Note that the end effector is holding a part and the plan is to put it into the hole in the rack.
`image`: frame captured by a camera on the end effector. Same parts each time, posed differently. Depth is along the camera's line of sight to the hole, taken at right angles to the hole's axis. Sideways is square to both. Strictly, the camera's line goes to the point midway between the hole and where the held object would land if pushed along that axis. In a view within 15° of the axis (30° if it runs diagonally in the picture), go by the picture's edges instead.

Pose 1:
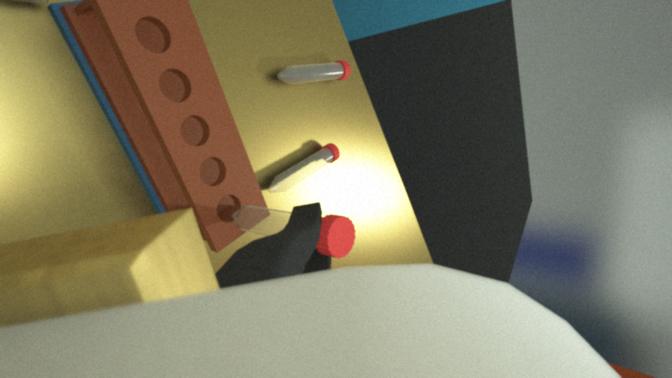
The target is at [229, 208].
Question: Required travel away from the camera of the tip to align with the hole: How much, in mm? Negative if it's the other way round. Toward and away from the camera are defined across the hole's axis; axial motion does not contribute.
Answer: -4.0
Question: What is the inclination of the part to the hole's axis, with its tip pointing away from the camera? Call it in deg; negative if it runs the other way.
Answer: 3
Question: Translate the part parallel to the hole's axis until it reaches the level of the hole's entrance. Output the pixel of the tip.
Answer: [234, 215]
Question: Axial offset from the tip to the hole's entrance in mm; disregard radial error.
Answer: 0.7 mm

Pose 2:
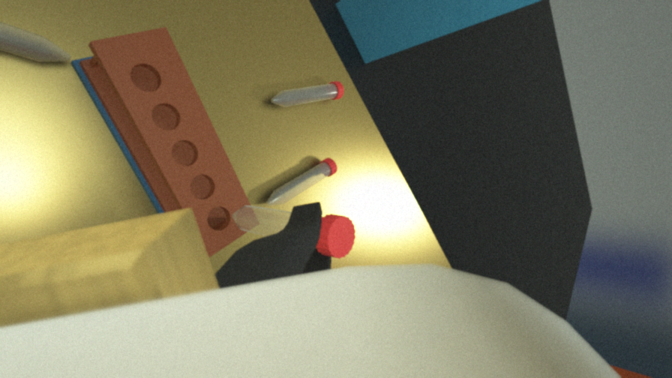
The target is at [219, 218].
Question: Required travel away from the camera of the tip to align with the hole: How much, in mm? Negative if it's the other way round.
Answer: 5.2
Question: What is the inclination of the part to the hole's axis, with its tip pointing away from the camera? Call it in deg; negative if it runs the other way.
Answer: -5
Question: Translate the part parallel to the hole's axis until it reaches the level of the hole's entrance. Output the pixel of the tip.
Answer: [211, 212]
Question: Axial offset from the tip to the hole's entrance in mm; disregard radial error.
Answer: 30.1 mm

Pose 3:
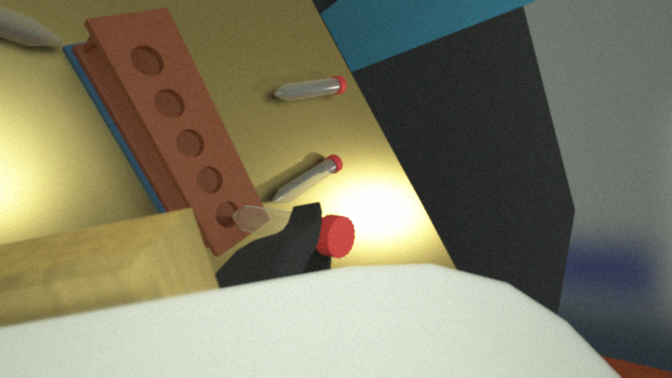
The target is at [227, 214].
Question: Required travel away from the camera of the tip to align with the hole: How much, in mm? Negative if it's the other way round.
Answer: 1.7
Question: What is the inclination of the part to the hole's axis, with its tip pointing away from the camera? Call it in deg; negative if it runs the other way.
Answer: -3
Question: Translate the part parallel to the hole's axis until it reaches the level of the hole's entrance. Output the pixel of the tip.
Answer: [225, 215]
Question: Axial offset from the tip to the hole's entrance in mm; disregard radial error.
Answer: 11.0 mm

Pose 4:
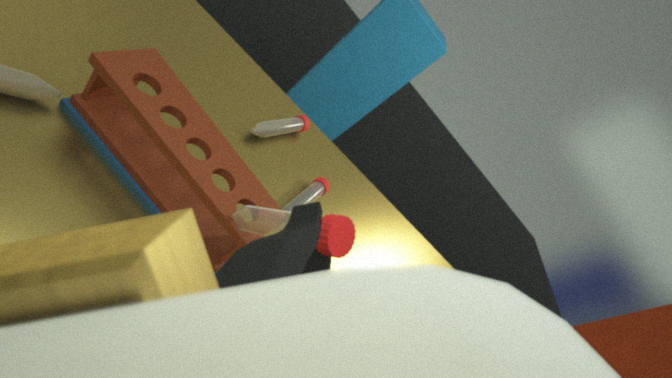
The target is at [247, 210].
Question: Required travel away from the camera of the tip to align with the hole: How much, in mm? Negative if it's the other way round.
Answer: 11.6
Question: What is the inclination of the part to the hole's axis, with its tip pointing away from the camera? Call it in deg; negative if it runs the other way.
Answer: 20
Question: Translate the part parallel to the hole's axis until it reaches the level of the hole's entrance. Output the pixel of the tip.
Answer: [233, 216]
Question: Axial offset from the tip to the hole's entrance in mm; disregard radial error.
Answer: 1.5 mm

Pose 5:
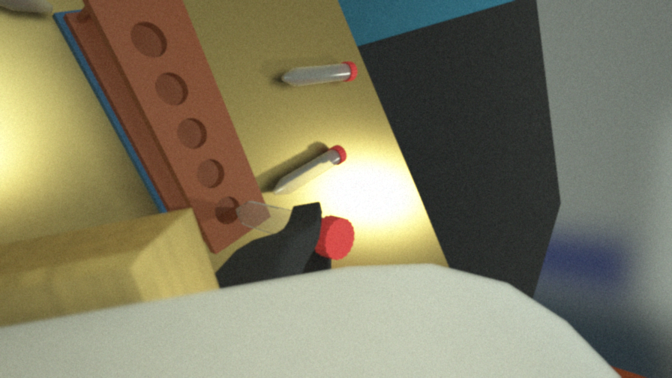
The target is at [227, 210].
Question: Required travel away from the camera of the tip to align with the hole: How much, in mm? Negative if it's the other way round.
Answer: -5.5
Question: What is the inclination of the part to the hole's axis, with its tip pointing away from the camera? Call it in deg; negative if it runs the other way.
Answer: 1
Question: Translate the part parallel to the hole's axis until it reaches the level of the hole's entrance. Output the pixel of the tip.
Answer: [237, 210]
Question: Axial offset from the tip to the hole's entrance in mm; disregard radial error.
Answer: 1.5 mm
